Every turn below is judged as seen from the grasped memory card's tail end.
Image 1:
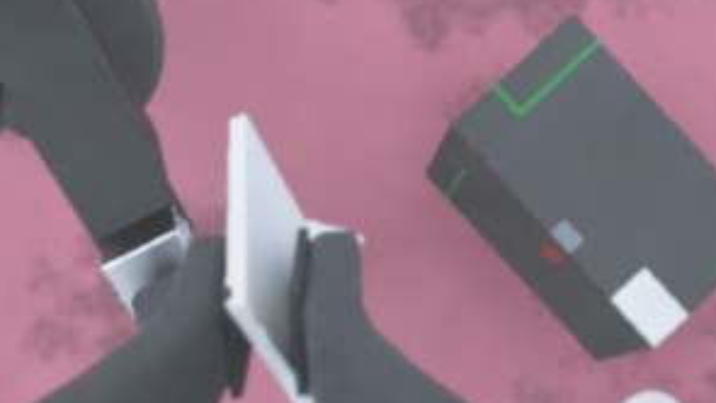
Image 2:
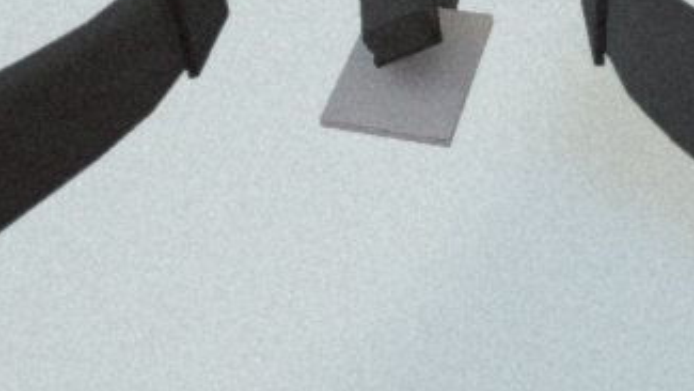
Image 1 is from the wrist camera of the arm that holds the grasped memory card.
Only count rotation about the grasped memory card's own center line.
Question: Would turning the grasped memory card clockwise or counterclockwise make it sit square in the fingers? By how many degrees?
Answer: clockwise, 17°
